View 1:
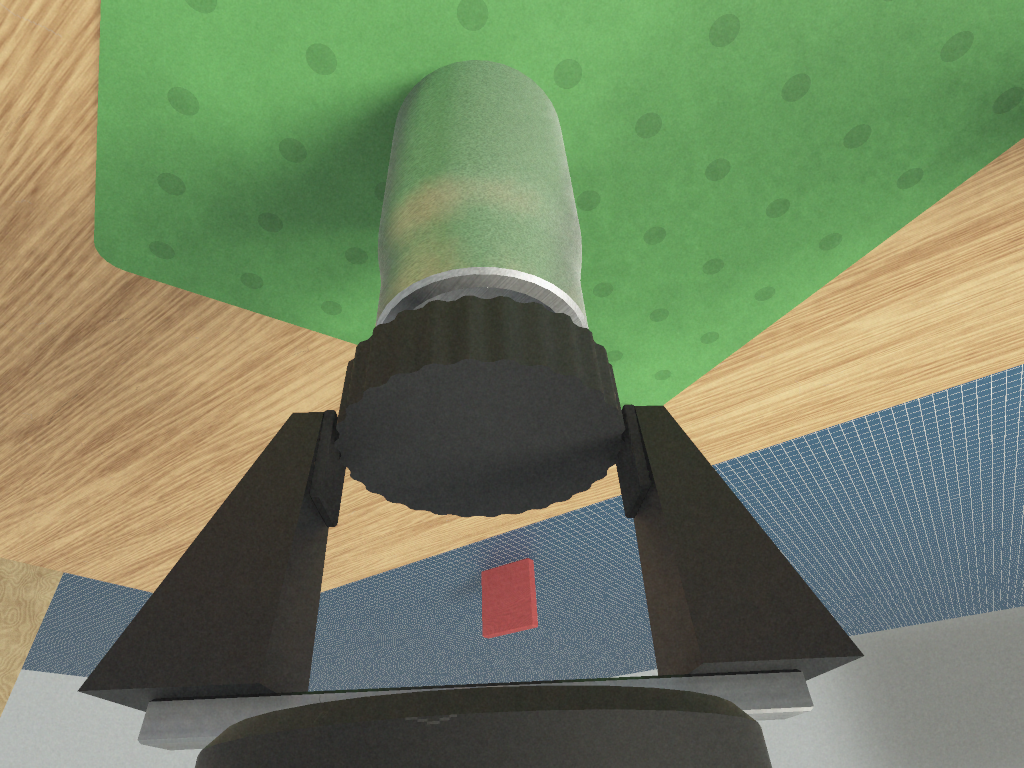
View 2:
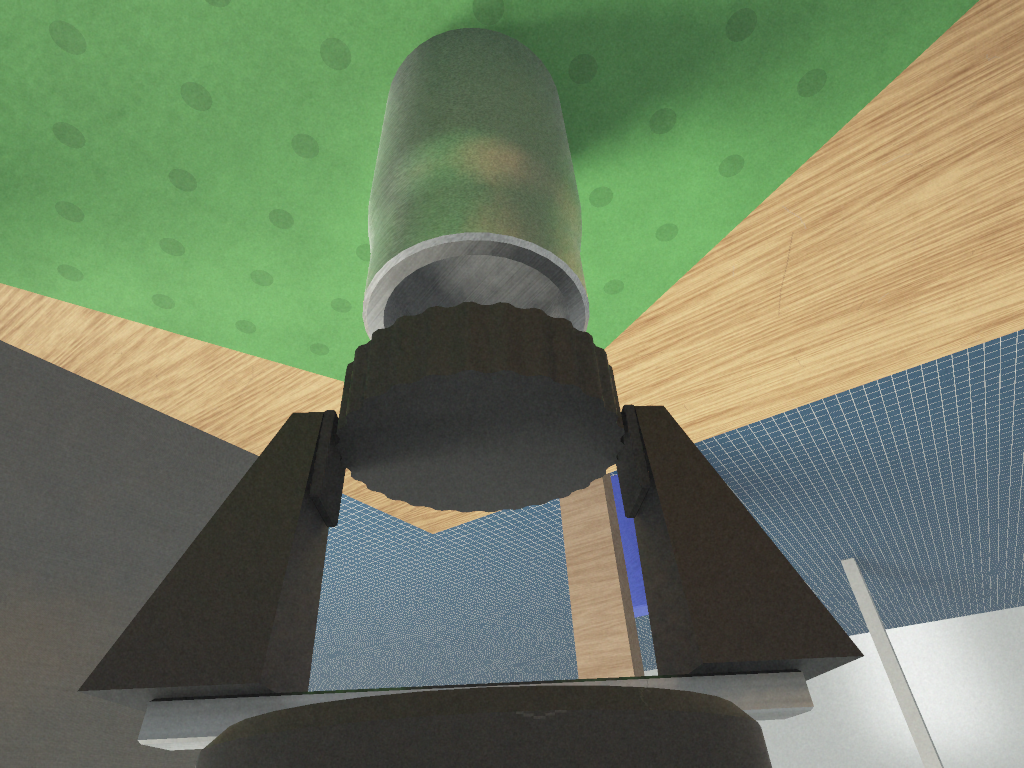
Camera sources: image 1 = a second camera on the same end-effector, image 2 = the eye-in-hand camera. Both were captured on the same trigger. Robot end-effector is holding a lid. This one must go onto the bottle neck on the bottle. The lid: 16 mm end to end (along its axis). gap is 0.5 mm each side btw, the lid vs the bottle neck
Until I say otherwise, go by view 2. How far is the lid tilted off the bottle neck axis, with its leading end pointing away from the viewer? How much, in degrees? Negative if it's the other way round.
-2
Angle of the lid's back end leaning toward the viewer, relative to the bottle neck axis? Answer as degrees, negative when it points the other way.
-2
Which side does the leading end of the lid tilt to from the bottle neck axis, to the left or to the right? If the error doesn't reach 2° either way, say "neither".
neither
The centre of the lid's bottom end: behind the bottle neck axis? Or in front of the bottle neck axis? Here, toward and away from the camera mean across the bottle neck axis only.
behind
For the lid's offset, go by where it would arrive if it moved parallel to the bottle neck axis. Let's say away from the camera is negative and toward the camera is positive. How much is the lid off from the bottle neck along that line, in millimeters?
-5 mm
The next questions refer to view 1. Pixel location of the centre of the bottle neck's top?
(482,352)
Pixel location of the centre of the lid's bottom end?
(481,394)
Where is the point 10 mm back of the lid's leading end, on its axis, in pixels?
(481,429)
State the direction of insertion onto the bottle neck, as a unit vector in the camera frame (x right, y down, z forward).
[-0.05, -0.79, 0.61]
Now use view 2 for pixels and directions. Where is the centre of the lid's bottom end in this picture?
(481,394)
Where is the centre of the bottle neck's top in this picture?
(477,327)
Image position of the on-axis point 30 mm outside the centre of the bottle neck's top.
(478,431)
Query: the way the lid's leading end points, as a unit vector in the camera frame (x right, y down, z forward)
[-0.05, -0.81, 0.58]
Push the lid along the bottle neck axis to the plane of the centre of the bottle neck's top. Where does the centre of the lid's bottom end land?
(480,340)
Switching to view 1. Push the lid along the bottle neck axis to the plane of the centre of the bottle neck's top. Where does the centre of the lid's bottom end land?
(480,340)
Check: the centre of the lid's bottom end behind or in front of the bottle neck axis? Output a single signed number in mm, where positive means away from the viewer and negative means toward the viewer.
-5
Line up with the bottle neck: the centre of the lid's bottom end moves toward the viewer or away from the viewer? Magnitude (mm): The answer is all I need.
away, 5 mm
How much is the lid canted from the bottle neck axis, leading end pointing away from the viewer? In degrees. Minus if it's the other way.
2
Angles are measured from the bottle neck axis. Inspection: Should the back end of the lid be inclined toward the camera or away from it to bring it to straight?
The back end should be inclined 2° away from the camera.
